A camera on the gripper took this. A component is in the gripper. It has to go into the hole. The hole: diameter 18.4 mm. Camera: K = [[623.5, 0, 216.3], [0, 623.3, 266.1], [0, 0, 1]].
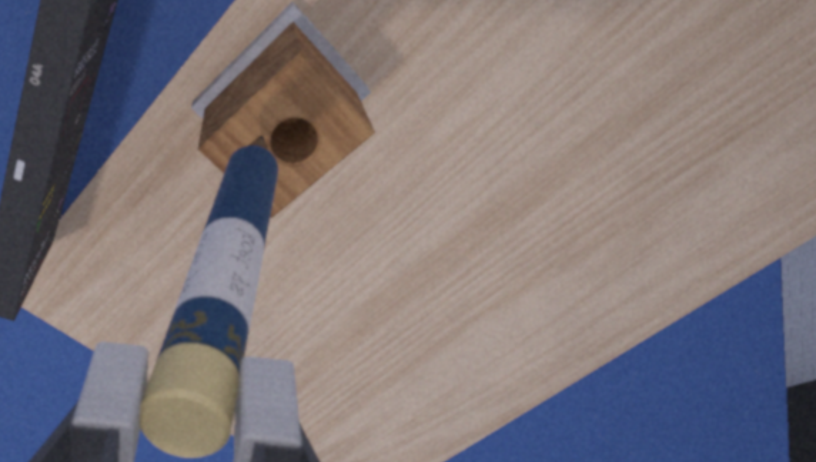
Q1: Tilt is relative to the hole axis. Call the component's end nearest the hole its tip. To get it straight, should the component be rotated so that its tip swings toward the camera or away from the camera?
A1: Toward the camera
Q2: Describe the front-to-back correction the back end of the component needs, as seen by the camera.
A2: Leaning away from the camera
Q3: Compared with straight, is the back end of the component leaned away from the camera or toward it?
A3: Toward the camera
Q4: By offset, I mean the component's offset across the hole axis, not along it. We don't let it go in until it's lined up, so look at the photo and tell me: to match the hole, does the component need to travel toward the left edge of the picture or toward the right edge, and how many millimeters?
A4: Toward the right edge, 12.1 mm
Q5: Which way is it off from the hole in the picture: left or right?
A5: Left
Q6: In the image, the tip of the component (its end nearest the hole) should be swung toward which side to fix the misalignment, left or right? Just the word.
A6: left
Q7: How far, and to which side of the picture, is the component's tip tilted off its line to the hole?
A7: 7° to the right
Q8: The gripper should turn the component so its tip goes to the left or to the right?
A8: So the tip goes to the left.
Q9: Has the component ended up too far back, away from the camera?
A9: No
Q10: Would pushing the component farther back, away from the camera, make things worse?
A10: No
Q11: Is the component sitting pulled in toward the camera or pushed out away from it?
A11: Pulled in toward the camera, 4.4 mm.
